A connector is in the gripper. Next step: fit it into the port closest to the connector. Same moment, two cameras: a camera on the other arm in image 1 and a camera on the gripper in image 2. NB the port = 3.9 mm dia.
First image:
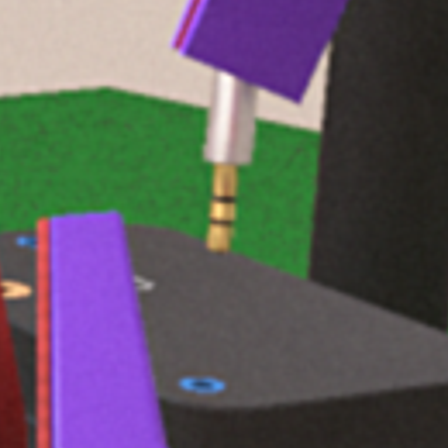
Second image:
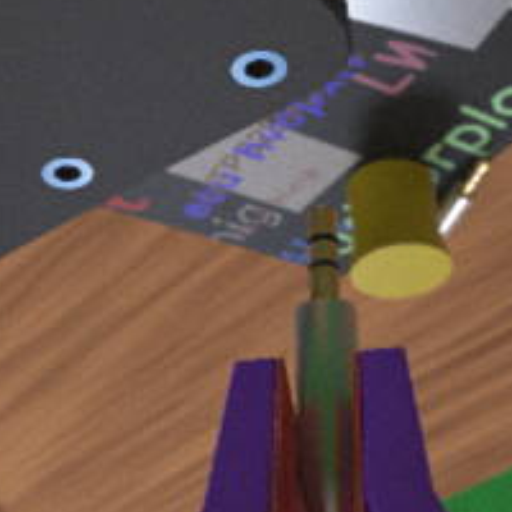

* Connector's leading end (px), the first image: (218, 251)
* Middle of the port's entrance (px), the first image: (201, 385)
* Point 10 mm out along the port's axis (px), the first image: (206, 324)
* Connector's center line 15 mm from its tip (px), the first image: (228, 153)
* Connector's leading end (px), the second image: (322, 211)
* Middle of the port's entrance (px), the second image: (259, 68)
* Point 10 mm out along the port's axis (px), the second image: (263, 131)
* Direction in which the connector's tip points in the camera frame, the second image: [-0.05, -0.91, 0.40]
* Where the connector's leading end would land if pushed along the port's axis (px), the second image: (307, 60)
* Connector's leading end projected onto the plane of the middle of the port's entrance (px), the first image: (208, 396)
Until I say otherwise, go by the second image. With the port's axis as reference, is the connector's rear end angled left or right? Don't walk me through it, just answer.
Left
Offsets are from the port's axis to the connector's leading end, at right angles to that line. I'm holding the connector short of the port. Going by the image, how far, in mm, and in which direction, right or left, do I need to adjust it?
6.0 mm, left
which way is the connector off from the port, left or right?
right
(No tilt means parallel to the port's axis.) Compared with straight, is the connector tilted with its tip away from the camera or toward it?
It's tilted with its tip away from the camera.
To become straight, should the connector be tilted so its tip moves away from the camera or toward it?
It should be tilted so its tip moves toward the camera.
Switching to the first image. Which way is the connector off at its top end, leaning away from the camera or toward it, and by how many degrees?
Away from the camera, 3°
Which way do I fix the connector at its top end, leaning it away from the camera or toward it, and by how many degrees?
Toward the camera, 3°
